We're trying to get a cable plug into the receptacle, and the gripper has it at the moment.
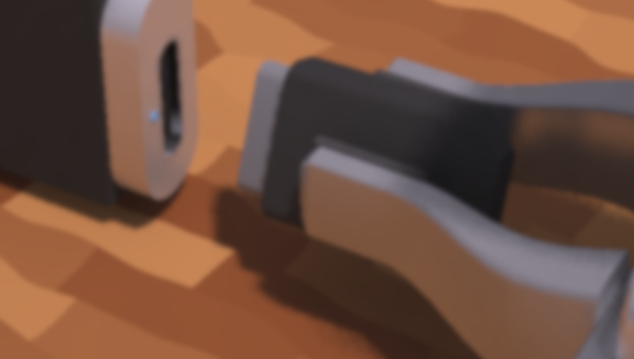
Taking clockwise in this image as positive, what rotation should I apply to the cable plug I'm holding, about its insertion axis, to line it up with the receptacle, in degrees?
-25°
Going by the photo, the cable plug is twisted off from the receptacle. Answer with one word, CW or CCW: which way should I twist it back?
CCW
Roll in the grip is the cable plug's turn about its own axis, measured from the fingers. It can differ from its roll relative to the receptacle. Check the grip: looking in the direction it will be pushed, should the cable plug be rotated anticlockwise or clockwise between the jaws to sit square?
It should be rotated anticlockwise between the jaws.
